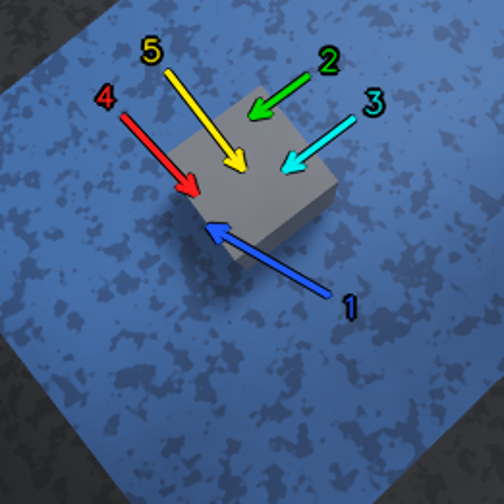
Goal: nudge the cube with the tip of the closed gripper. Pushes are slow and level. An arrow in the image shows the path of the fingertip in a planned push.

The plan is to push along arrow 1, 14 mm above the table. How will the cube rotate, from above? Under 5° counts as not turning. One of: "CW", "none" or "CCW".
CW
